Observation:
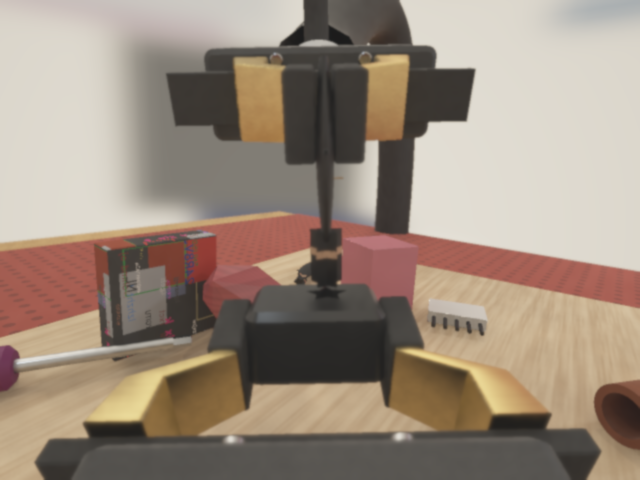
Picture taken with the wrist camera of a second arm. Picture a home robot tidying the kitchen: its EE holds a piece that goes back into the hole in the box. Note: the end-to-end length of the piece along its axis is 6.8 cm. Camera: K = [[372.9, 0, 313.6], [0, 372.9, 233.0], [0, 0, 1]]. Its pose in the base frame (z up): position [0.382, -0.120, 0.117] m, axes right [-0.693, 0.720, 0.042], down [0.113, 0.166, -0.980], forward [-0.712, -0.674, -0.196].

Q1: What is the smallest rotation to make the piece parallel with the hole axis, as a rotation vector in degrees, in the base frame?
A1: [3, -4, 0]
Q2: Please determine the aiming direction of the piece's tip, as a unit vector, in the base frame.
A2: [-0.10, -0.01, -1.00]
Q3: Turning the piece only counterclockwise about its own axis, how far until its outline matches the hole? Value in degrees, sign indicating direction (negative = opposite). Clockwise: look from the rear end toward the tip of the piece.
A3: 0
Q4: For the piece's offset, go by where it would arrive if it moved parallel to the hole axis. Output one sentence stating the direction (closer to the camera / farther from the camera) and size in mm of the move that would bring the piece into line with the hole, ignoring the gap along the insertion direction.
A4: Move it 2.1 mm closer to the camera.
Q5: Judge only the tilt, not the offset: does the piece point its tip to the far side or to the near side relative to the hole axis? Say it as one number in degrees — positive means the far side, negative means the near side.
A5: +5
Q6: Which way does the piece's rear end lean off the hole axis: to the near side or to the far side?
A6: near side
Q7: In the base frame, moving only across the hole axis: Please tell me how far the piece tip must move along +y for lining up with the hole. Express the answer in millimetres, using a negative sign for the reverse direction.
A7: +1.4
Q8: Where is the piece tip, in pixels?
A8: (326, 282)
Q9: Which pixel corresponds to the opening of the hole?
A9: (326, 292)
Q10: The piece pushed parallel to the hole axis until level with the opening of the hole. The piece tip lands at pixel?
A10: (326, 290)
